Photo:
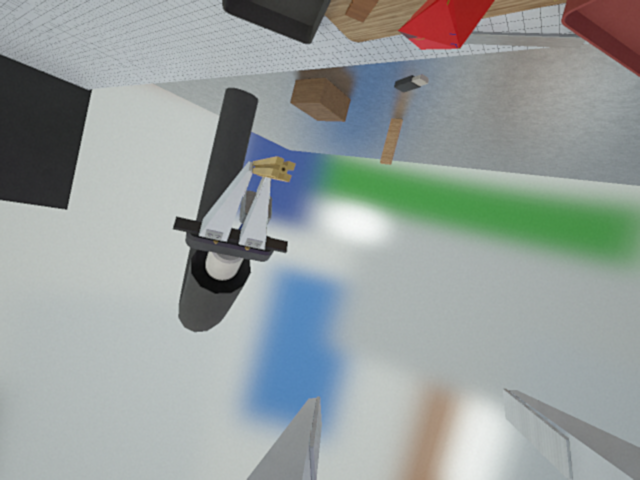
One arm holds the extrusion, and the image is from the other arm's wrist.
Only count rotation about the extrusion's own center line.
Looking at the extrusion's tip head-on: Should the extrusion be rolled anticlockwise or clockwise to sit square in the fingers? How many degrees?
4.9 deg anticlockwise
